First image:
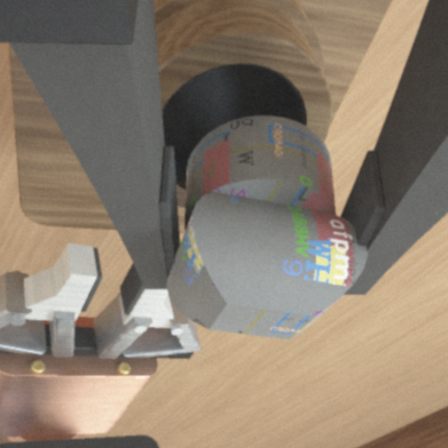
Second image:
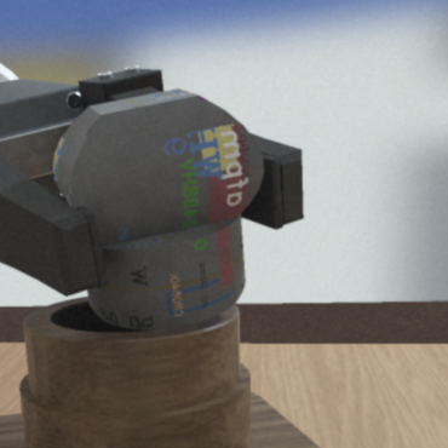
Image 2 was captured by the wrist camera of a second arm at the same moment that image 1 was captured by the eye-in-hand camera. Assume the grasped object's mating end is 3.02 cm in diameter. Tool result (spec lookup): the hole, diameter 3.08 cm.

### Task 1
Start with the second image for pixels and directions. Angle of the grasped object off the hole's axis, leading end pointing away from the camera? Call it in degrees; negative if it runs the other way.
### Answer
13
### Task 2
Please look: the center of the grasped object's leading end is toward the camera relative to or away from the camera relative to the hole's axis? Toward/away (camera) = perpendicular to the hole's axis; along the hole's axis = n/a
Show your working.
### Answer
The second image: leading end at (166, 294), hole at (130, 311)
The first image: leading end at (258, 167), hole at (230, 138)
Let g be the gap along the axis, d the offset away from the second image's camera, and s the offset to the right in the second image
s ≈ 7.3 mm
In the second image it looks 2.9 mm out along the axis: 0.98 g + 0.22 d - 0.01 s = 2.9
In the first image it looks 7.4 mm out along the axis: 0.62 g - 0.59 d + 0.52 s = 7.4
Solving: g = 3.6 mm, d = -2.4 mm
So: Toward
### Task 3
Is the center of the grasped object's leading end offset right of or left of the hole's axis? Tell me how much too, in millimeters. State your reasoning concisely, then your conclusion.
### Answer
Leading end at (166, 294), hole at (130, 311)
Gap along the axis ≈ 3.6 mm
Pushed straight in, it lands at (167, 312)
Its miss has a component of 37.1 px right
Scale that way ≈ 5.07 px/mm
Offset = 37.1 / 5.07 = 7.3 mm
So: Right, 7.3 mm
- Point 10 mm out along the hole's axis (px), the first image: (239, 170)
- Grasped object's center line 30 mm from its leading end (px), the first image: (260, 292)
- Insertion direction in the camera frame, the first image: [-0.14, -0.83, 0.54]
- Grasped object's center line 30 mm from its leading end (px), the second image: (146, 139)
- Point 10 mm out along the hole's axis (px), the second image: (127, 262)
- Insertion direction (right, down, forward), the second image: [0.07, 0.97, 0.24]
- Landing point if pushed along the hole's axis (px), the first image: (254, 156)
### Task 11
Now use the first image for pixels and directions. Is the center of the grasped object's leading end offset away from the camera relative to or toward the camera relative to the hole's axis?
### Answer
Away
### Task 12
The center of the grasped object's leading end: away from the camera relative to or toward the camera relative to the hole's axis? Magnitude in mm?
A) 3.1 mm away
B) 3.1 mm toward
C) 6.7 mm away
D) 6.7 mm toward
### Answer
C
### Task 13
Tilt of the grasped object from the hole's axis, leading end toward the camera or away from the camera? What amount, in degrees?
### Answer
Toward, 6 degrees
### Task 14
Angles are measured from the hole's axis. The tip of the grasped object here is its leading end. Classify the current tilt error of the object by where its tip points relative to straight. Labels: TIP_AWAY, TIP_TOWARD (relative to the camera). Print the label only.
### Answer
TIP_TOWARD
